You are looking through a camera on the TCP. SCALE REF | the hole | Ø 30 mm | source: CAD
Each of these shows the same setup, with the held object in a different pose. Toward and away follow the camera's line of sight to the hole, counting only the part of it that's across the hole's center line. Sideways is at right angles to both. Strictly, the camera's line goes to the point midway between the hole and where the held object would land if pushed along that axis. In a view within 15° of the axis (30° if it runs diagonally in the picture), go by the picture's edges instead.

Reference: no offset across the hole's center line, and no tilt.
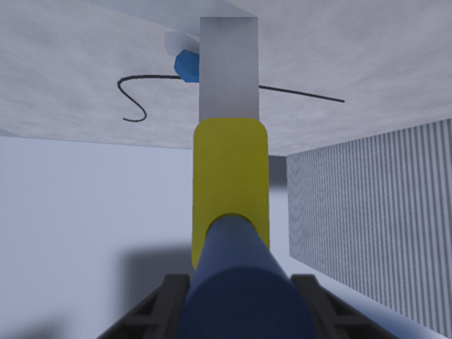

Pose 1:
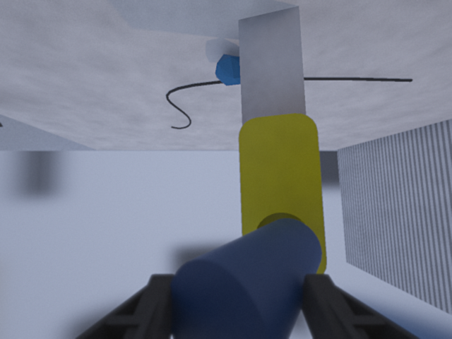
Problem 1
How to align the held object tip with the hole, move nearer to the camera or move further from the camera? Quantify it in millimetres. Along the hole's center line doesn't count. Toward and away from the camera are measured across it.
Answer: Nearer, 1.1 mm

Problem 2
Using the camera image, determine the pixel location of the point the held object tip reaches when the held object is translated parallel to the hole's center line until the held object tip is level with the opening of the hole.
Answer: x=288, y=241

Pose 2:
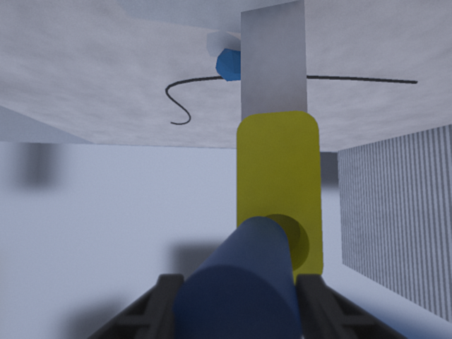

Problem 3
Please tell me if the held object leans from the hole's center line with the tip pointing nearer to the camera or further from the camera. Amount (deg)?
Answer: 0°

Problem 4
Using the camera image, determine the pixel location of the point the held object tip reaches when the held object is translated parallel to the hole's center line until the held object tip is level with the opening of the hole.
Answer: x=260, y=242

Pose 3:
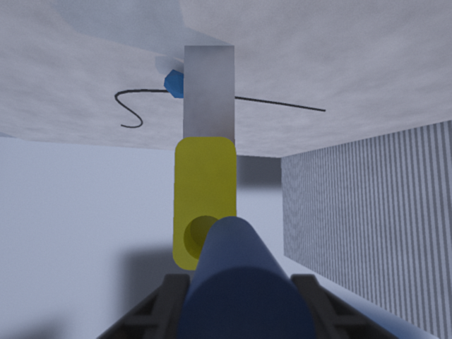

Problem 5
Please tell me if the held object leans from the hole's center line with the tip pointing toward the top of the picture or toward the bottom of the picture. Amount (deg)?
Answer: 0°

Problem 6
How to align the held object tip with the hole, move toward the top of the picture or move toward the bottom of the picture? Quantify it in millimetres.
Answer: Down, 5.1 mm

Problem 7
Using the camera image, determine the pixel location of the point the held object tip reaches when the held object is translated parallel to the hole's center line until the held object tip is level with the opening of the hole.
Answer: x=230, y=230

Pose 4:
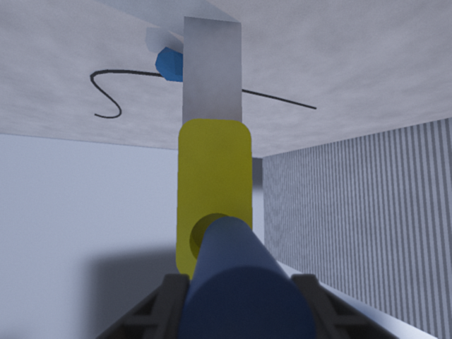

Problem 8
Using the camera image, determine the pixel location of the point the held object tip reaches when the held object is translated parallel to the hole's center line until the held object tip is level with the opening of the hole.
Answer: x=227, y=239

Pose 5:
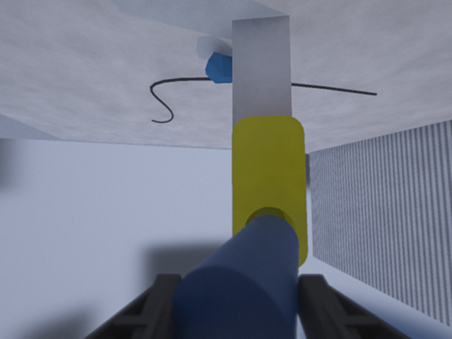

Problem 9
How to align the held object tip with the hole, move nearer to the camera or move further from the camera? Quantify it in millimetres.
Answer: Nearer, 0.4 mm

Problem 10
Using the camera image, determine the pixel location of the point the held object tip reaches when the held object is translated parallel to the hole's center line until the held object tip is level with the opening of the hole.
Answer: x=266, y=235

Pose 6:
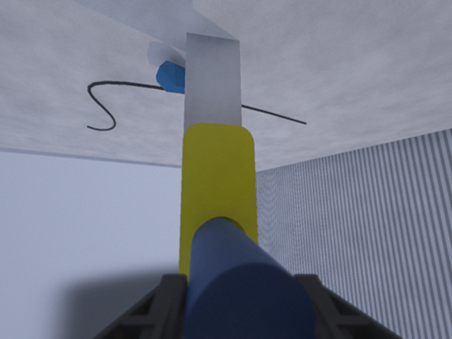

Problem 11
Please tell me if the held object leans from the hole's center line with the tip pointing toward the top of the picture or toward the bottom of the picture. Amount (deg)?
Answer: Up, 4°

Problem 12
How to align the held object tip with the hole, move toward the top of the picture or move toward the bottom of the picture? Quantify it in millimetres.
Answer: Down, 0.3 mm

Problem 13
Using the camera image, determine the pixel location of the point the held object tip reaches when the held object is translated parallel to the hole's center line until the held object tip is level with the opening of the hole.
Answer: x=217, y=244

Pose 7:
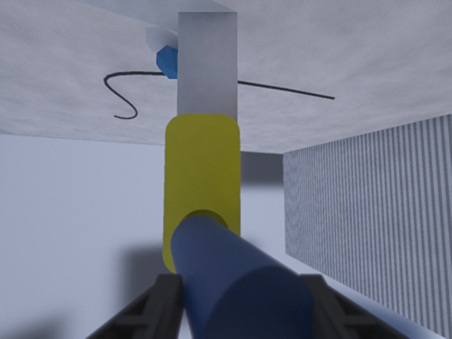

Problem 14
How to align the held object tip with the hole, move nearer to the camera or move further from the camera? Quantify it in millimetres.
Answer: Nearer, 1.5 mm

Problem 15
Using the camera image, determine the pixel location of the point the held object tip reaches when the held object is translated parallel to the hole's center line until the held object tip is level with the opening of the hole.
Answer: x=199, y=238
